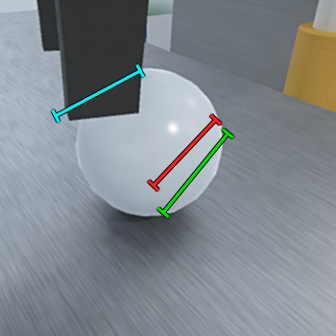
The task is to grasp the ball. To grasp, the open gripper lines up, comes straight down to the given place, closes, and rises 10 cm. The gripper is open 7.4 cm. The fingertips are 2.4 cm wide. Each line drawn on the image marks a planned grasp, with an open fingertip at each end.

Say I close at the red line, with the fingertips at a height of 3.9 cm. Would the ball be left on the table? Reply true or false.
false
